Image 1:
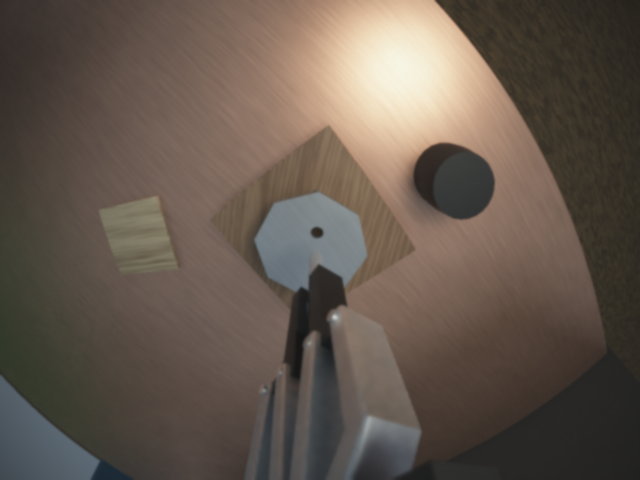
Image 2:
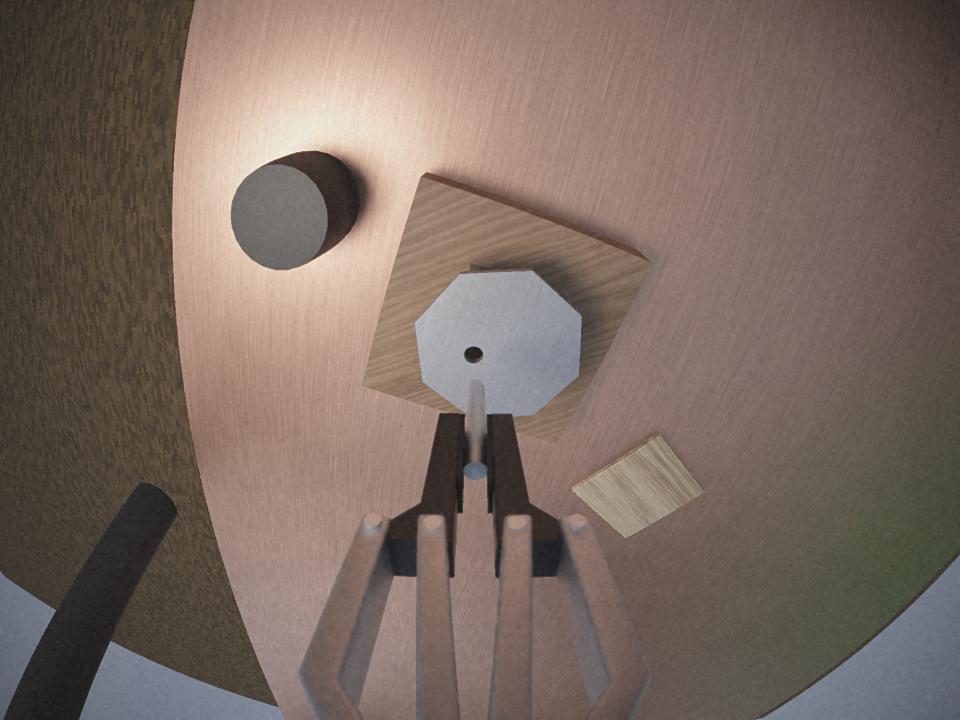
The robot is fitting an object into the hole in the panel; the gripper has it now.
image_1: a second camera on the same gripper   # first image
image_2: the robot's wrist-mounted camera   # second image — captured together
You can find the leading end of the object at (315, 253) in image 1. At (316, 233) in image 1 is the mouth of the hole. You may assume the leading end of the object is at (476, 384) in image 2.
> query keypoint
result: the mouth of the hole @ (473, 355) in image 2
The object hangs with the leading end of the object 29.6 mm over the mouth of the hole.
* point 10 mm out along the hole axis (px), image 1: (316, 238)
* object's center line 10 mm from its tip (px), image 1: (315, 261)
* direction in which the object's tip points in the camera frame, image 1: [0.00, -0.43, 0.90]
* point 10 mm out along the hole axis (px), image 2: (473, 365)
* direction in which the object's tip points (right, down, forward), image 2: [0.00, -0.43, 0.90]
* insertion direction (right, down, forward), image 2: [0.02, -0.49, 0.87]
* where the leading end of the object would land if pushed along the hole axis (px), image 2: (477, 351)
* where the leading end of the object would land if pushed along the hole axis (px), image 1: (317, 236)
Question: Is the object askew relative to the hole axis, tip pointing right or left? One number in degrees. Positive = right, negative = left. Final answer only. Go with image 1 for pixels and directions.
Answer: -2
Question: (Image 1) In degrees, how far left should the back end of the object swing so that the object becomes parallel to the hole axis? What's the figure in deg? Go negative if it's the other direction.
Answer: 2
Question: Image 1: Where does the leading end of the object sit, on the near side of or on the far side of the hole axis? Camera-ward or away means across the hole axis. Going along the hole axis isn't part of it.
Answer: far side
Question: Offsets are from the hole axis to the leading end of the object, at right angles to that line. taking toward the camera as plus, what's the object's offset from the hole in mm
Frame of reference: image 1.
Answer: -3 mm
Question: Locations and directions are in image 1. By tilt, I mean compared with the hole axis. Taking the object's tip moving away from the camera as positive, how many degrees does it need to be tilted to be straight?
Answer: 3°
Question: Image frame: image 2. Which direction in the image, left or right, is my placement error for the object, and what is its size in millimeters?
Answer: Right, 2 mm
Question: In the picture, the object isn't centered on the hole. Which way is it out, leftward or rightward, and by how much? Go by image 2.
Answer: Rightward, 2 mm
